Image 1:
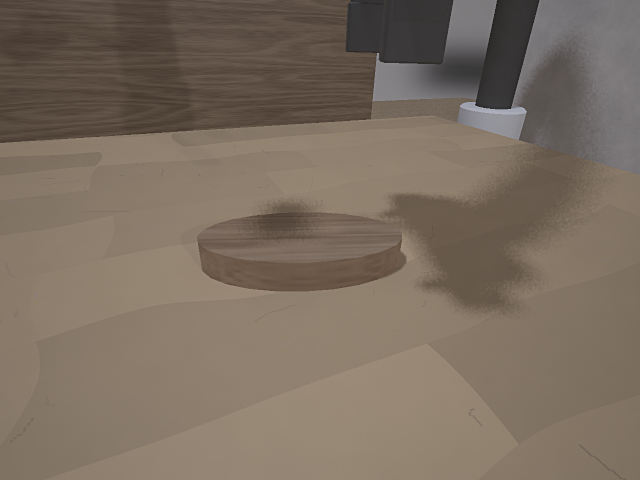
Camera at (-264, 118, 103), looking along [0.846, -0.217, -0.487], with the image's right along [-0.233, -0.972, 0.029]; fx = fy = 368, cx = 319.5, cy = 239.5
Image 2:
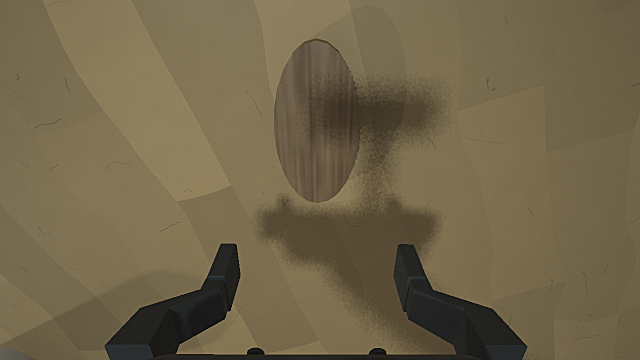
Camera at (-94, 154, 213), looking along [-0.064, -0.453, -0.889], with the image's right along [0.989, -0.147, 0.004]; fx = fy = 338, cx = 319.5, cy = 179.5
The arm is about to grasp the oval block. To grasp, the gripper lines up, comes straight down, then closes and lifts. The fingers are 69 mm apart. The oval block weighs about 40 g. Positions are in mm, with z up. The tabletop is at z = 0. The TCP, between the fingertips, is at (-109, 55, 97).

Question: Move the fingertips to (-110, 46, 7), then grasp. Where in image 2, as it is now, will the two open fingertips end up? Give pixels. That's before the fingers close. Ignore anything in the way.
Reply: (269, 183) and (369, 184)

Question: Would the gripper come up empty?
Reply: No
